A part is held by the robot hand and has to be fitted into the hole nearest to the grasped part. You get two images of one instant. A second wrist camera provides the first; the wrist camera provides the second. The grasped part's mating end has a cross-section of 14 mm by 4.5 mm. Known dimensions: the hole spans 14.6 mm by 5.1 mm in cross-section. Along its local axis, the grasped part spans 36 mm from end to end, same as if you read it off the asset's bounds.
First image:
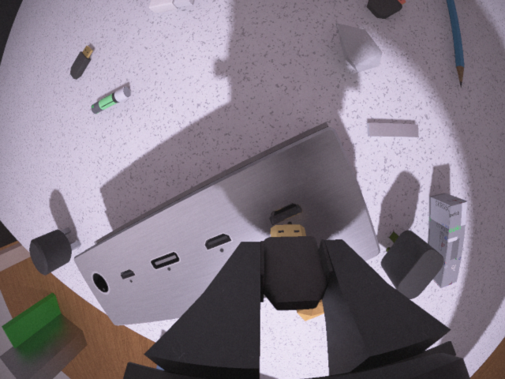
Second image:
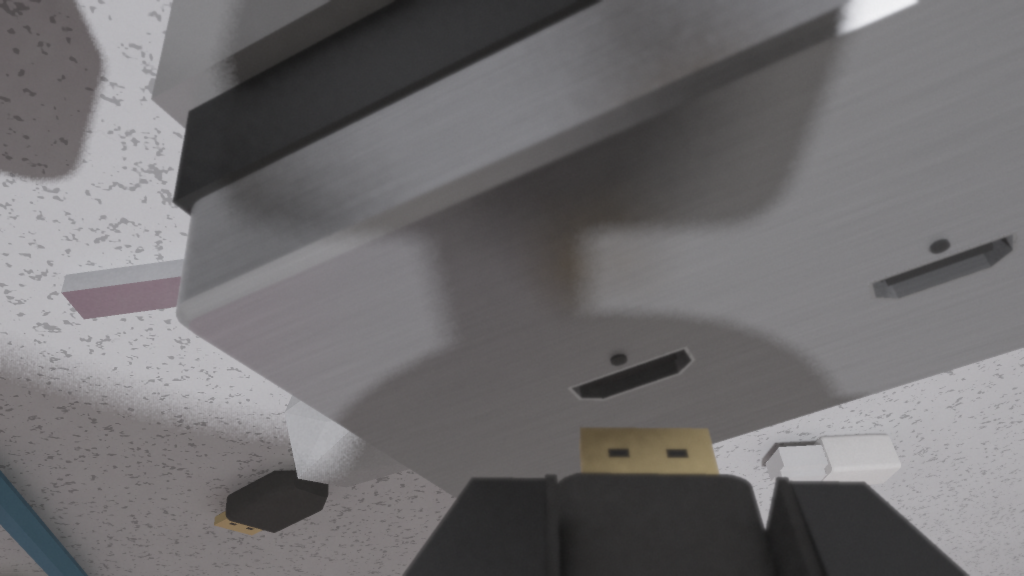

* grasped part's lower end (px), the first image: (287, 228)
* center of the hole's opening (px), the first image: (284, 213)
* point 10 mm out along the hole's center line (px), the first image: (284, 220)
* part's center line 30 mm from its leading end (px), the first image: (295, 289)
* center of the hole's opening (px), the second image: (633, 377)
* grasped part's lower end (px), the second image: (642, 441)
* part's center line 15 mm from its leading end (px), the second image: (658, 547)
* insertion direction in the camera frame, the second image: [-0.12, -0.79, 0.60]
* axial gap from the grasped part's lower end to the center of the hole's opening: 10.3 mm
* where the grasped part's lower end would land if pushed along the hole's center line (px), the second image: (624, 363)
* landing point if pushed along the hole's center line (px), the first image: (288, 220)
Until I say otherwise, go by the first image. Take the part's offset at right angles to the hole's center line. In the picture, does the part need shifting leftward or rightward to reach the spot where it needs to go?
It needs shifting leftward.
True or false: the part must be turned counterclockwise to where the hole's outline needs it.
True
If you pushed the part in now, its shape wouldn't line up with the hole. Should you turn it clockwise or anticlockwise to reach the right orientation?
Turn it anticlockwise.
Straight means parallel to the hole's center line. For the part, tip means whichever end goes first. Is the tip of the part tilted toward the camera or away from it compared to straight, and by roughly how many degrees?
Toward the camera, 21°
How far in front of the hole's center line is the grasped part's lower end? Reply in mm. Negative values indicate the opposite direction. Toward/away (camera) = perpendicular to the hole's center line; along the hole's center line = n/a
-3.4
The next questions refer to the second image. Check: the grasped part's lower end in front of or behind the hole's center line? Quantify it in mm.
in front, 3.7 mm
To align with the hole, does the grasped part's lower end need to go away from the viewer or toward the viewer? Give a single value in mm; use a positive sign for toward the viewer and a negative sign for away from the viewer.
-3.7
